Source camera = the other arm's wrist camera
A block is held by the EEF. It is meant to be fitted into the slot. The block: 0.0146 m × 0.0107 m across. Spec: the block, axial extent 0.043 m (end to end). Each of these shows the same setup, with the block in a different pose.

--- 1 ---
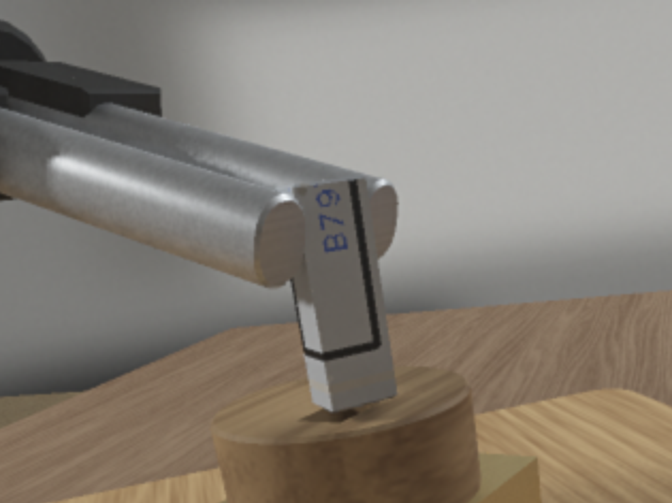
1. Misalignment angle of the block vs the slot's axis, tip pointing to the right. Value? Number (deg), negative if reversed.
0

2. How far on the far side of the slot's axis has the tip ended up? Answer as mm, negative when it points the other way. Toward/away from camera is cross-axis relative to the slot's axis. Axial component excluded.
-2

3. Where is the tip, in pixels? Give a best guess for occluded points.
[355, 401]

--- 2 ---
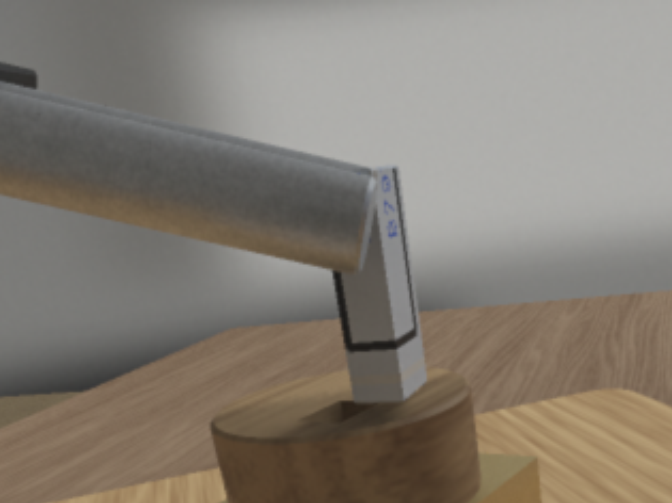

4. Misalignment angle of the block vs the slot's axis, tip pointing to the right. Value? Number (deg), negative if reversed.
0

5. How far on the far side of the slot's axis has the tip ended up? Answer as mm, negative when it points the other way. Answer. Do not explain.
-5

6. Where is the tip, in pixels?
[391, 393]

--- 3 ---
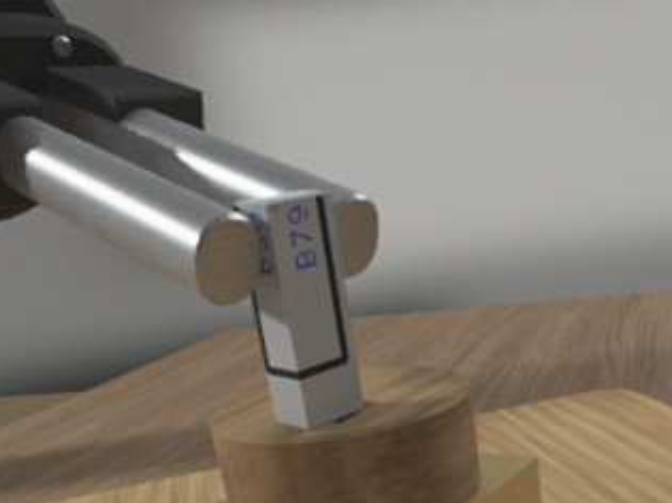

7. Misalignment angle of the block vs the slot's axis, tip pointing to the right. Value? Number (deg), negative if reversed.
0

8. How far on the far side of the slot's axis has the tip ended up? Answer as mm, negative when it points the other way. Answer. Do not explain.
-4

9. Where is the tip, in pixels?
[320, 416]

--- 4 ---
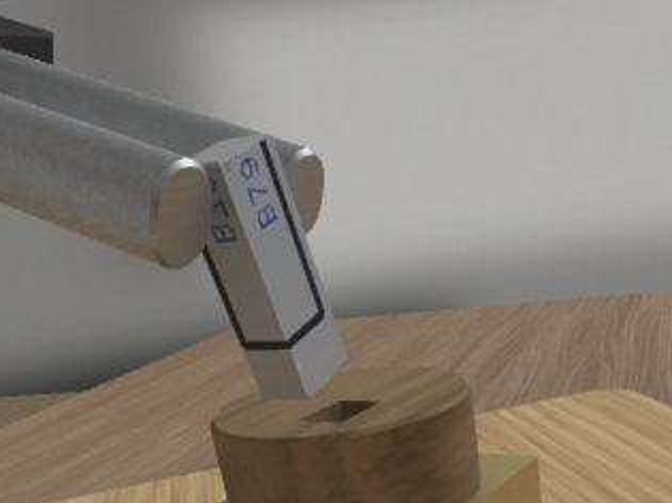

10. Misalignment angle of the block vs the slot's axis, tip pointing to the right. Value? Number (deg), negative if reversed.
+9

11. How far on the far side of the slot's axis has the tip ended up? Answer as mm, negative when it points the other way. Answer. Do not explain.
-14

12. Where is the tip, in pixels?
[306, 380]

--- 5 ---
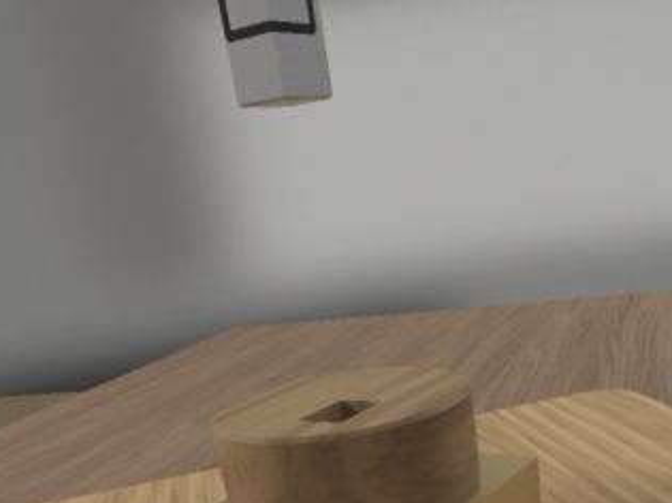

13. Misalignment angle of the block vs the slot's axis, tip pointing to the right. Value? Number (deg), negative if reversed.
0

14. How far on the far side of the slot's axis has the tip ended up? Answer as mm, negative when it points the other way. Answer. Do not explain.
0

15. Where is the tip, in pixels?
[286, 103]

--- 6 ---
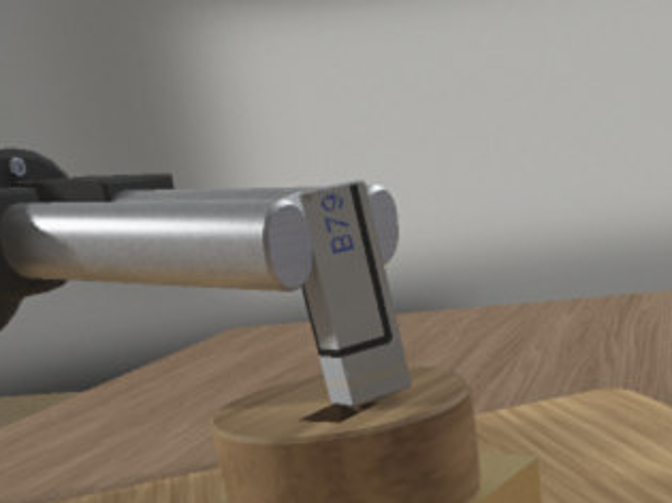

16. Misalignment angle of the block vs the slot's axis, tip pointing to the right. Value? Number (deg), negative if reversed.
+5

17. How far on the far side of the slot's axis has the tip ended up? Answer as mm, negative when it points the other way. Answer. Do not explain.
+5

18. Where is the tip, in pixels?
[371, 396]

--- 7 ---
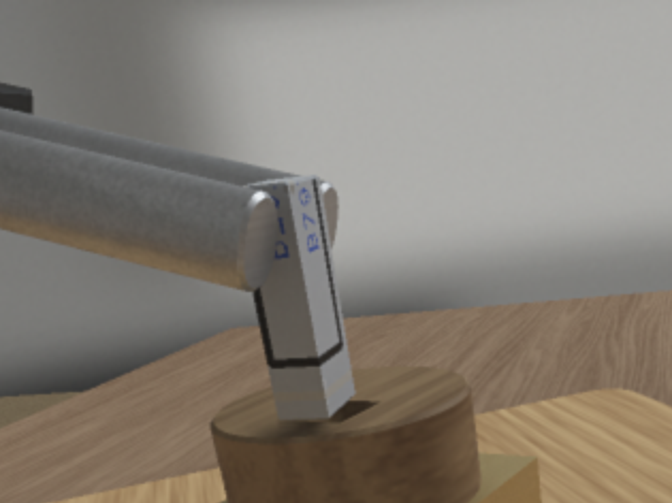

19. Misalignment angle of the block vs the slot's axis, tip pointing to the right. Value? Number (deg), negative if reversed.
0

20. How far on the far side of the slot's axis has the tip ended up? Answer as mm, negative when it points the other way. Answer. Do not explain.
-8

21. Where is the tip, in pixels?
[318, 408]

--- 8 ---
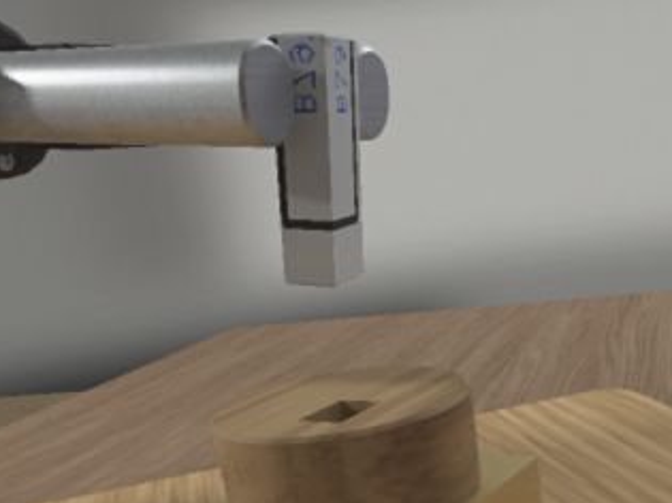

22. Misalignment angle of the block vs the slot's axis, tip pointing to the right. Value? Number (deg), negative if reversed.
-7

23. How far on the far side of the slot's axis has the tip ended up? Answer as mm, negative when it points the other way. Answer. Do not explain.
+2

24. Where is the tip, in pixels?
[325, 279]
